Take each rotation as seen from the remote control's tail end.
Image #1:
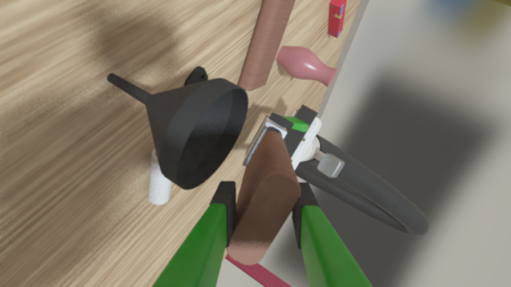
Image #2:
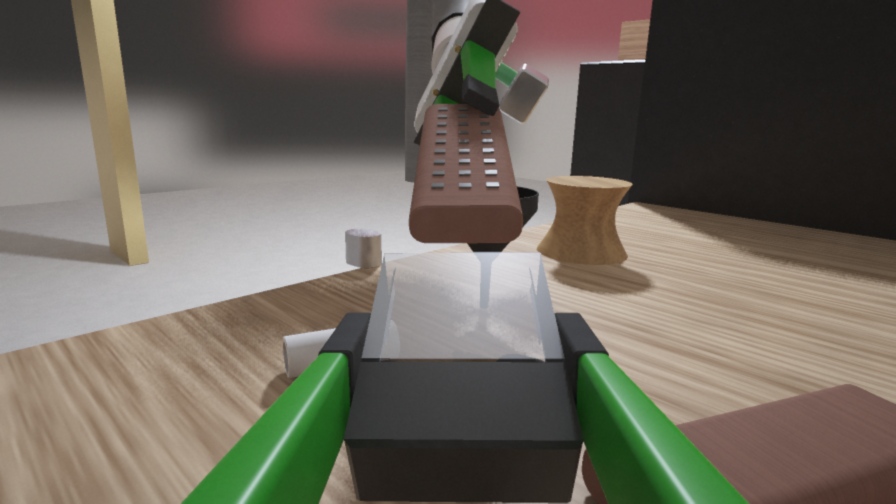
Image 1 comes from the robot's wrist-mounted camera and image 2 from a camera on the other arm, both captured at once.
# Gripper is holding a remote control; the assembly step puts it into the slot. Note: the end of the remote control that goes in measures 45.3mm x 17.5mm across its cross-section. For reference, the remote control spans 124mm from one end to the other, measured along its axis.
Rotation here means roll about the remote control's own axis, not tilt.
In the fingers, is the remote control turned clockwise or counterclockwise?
clockwise

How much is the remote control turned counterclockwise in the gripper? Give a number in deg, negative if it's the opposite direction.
-29

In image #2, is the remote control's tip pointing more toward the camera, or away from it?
toward
